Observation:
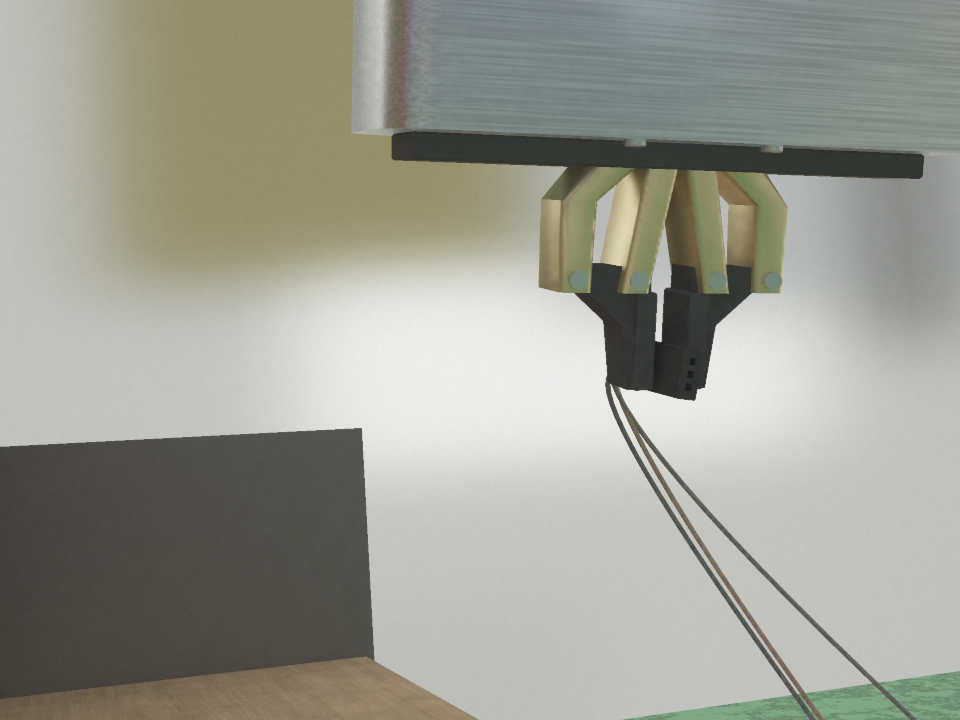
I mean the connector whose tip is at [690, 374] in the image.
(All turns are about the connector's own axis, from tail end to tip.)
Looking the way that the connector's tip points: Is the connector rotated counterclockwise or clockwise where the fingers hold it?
counterclockwise
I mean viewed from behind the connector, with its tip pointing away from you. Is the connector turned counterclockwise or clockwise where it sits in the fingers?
counterclockwise
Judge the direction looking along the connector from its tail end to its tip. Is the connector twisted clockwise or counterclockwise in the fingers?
counterclockwise
